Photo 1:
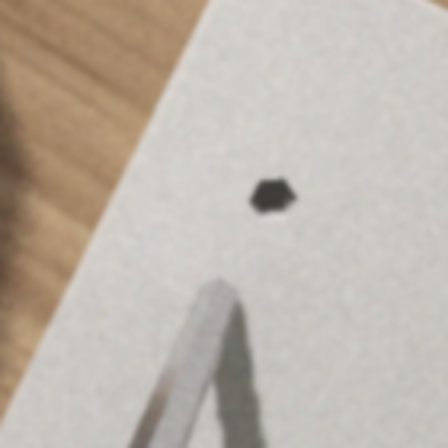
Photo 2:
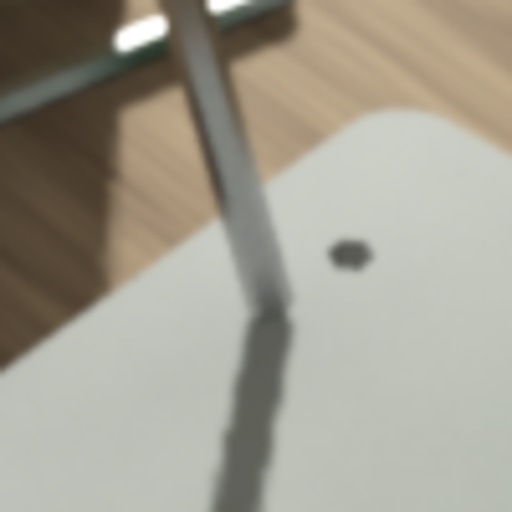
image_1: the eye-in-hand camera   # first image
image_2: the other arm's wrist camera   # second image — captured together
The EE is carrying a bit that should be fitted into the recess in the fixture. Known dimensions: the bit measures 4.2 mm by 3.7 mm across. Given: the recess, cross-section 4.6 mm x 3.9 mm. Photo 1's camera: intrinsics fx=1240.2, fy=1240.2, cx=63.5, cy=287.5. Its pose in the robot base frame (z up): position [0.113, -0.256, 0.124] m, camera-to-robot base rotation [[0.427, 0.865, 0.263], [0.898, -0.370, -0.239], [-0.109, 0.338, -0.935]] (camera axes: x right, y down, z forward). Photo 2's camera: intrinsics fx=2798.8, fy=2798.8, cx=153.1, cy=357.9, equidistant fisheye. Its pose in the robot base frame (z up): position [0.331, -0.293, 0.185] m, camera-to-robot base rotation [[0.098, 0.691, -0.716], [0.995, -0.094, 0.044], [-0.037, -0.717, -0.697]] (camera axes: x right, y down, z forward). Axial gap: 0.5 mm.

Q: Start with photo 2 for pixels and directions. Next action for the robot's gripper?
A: Tilt the bit's back end 11° right and 2° to the far side, pivoting on its tip. Turn it 24° clockwise, as seen from its back end. Move the bit 7 mm right and 8 mm to the far side. Then slide it straight in.

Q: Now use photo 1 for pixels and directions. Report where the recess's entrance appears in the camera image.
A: [273, 199]

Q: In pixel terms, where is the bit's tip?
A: [218, 296]

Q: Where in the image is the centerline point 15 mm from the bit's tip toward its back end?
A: [188, 371]

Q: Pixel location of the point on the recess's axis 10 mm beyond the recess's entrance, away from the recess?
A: [278, 232]

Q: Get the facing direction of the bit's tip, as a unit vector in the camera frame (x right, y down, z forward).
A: [0.28, -0.41, 0.87]

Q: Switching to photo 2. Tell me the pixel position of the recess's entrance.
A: [350, 254]

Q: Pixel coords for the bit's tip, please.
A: [271, 307]

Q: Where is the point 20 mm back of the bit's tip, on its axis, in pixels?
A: [224, 143]

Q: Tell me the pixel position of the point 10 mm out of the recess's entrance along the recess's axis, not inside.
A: [351, 171]

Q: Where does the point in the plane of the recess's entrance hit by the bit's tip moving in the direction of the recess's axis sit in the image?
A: [271, 311]

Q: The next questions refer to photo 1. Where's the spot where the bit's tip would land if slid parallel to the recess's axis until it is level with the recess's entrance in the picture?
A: [218, 294]

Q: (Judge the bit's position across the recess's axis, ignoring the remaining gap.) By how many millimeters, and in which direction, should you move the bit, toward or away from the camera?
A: 9 mm toward the camera

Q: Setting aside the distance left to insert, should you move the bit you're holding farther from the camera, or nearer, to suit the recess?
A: Nearer
